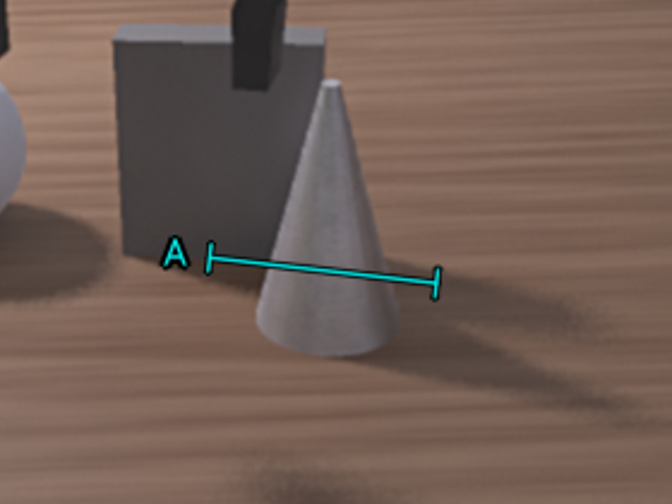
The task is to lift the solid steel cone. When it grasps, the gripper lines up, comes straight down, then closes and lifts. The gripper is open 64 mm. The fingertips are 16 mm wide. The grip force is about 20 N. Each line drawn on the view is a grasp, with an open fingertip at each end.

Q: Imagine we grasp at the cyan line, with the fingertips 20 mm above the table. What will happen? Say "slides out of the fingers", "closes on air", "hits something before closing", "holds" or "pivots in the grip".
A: holds
